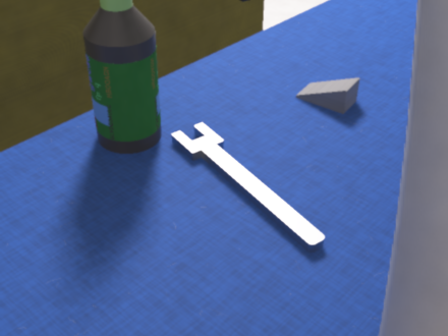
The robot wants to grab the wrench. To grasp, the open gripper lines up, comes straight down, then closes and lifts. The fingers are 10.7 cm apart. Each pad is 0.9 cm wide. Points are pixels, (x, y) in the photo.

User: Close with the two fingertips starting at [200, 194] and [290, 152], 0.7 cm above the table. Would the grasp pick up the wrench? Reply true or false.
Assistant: true
